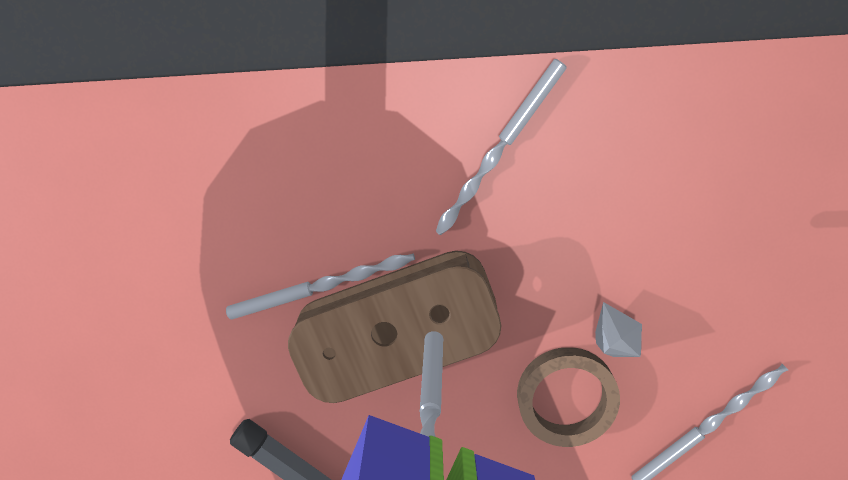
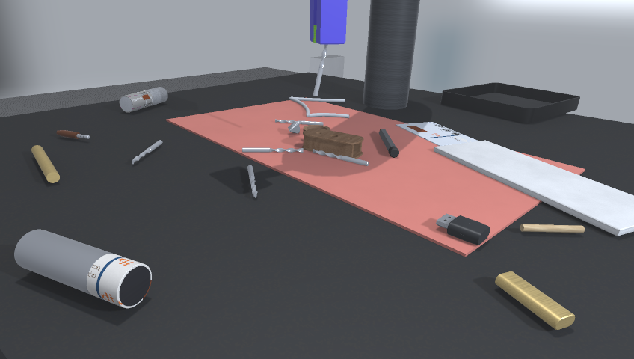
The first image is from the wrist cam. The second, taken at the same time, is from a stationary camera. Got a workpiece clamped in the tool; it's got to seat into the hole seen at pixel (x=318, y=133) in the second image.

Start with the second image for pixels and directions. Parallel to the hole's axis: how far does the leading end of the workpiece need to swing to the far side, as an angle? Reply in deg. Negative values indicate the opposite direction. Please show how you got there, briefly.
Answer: If it were straight, the workpiece would be seen about 79° from end-on
It's seen about 85° from end-on
Its rear end leans 85 - 79 = 6° to the far side, so its leading end points to the near side
So: +6
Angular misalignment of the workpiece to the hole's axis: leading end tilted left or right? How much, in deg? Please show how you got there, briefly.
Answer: Leading end at [315, 96]
30 mm back along its center line: [322, 63]
If it were straight, that would be at [316, 63]
The difference has a component of 5.6 px right
At about 1.09 px/mm, that's 5.6 / 1.09 = 5.1 mm
Its rear end leans asin(5.1 / 30) = 10° that way, so its leading end points left
So: 10° left
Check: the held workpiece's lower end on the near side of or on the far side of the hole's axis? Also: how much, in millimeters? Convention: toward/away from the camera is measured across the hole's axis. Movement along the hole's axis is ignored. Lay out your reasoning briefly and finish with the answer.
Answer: The second image: leading end at [315, 96], hole at [318, 133]
The first image: leading end at [434, 338], hole at [440, 314]
Let g be the gap along the axis, d the offset away from the second image's camera, and s the offset to the right in the second image
s ≈ -5.2 mm
In the second image it looks 34.2 mm out along the axis: 0.96 g + 0.28 d = 34.2
In the first image it looks -1.5 mm across the axis (right is positive): 0.73 d - 0.68 s = -1.5
Solving: g = 37.6 mm, d = -6.9 mm
So: 6.9 mm to the near side
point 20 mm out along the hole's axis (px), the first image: [440, 342]
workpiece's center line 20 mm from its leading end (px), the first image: [431, 392]
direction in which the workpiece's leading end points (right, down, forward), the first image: [0.04, -0.45, 0.89]
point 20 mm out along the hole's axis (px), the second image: [319, 113]
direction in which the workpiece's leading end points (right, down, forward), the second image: [-0.21, 0.94, 0.28]
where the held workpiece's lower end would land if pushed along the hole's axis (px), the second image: [313, 134]
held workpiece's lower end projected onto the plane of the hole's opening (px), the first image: [433, 285]
